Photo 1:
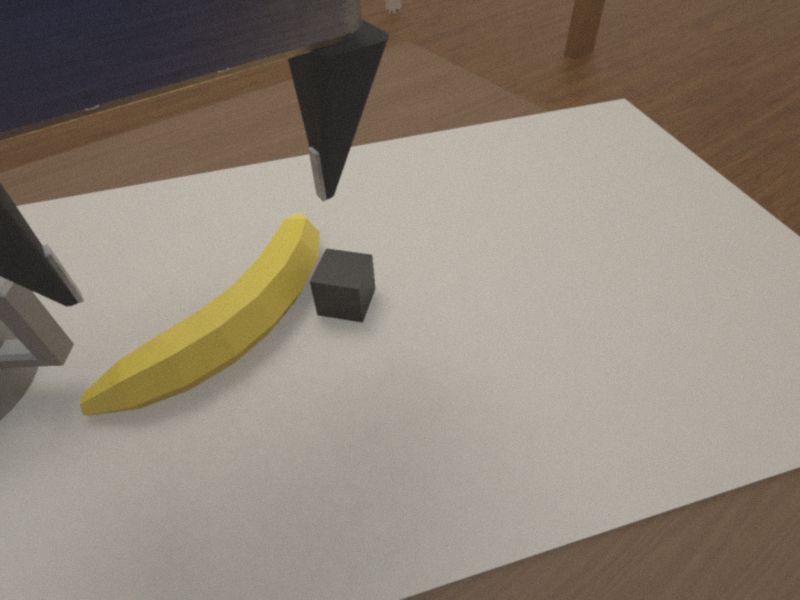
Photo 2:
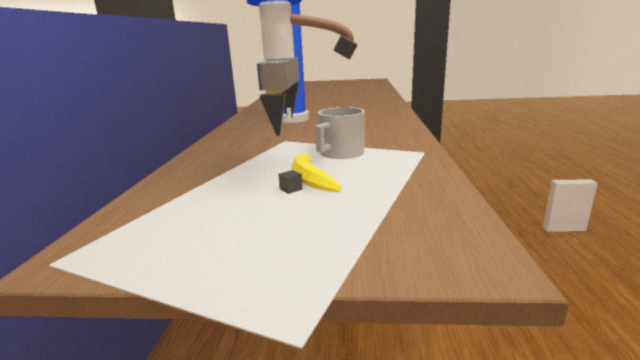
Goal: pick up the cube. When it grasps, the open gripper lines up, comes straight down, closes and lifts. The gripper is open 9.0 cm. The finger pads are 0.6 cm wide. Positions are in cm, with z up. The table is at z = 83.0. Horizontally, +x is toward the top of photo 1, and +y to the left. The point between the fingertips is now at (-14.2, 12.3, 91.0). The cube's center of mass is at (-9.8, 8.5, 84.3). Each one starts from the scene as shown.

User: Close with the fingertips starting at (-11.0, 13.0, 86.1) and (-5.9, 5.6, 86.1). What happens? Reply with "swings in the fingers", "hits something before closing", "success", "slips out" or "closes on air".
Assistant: closes on air

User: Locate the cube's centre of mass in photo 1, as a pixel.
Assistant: (344, 285)

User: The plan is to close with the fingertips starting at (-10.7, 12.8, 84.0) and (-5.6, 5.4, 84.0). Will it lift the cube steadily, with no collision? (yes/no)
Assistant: no

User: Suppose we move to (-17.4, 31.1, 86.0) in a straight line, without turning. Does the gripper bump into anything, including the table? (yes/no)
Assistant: yes

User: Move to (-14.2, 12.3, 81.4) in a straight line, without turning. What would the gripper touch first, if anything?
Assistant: The cube

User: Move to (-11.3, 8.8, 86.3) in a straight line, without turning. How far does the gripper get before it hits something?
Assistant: All the way

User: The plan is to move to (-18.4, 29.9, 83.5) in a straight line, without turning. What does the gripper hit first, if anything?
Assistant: The mug

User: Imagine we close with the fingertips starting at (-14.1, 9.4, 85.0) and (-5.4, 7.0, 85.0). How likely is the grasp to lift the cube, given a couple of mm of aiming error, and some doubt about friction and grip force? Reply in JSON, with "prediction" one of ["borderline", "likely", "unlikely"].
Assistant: {"prediction": "likely"}
